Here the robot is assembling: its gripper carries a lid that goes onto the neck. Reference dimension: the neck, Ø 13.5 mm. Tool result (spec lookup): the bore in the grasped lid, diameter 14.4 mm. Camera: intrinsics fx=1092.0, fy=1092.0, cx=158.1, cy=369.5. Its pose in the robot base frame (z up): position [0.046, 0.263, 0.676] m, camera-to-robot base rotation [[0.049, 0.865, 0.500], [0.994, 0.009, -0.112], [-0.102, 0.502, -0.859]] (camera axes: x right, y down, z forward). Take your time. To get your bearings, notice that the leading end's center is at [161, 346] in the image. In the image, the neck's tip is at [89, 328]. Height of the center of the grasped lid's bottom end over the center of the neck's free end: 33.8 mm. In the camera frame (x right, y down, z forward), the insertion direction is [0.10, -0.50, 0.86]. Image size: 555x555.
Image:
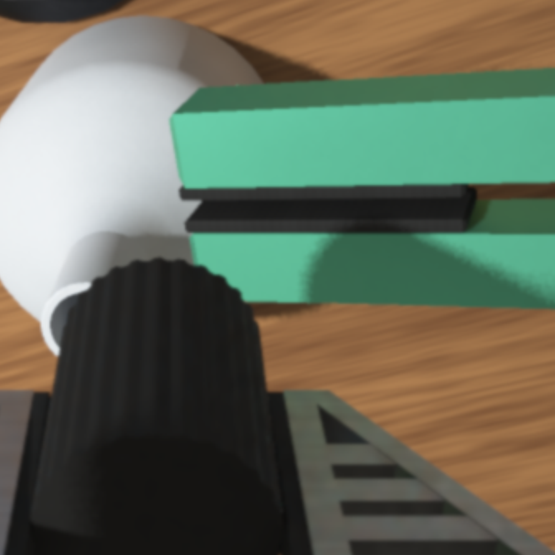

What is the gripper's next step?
Tilt the lid's back end 5 degrees to the left, pivoting on its leading end. Move the lid 9 mm to the left and 19 mm away from the viewer. Then slide it straight on.
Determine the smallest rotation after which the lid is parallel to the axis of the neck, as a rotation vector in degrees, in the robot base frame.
[5, -3, 0]
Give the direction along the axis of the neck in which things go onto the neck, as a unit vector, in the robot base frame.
[0.00, 0.00, -1.00]
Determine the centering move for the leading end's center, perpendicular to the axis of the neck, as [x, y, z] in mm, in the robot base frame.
[16.0, -13.9, 0.0]
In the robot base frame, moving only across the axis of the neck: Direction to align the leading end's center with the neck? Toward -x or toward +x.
+x
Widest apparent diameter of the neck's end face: 99 px
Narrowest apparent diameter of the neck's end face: 85 px
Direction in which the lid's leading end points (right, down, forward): [0.01, -0.54, 0.84]
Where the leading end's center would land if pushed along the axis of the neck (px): [187, 218]
